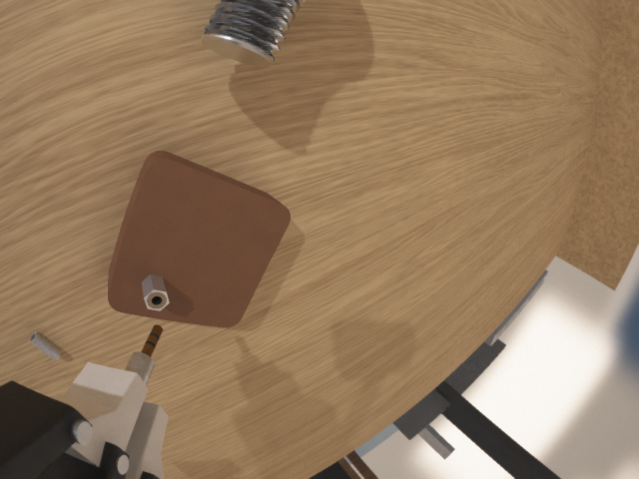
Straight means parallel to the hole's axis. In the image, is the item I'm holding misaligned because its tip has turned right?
Yes

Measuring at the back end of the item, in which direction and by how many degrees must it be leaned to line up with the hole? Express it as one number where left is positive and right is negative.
-32°

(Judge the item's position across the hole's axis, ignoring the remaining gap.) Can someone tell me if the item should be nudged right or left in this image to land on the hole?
It should be nudged right.

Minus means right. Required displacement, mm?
-1.4 mm

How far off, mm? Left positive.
1.4 mm

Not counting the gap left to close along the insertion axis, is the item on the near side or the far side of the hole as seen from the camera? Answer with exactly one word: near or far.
far

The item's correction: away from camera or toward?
Toward the camera.

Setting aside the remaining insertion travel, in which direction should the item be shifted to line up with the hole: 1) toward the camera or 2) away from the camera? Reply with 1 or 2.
1
